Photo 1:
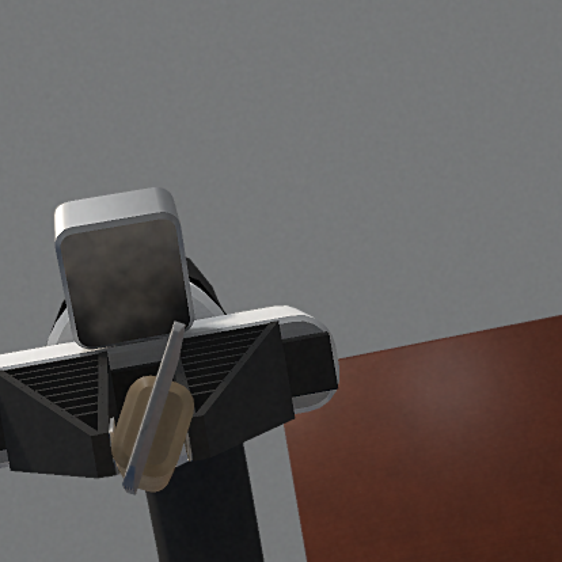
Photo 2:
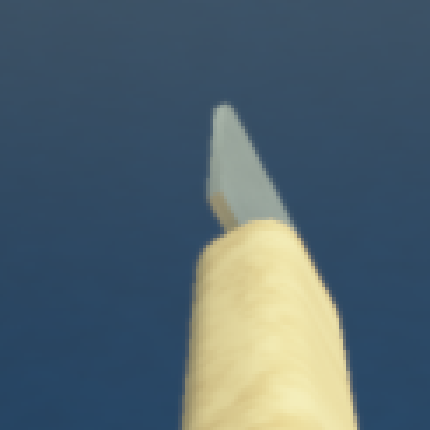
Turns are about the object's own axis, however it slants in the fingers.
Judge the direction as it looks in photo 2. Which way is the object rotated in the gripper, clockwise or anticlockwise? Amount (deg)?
28° anticlockwise

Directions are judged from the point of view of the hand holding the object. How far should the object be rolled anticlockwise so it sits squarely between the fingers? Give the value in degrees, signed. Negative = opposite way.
-28
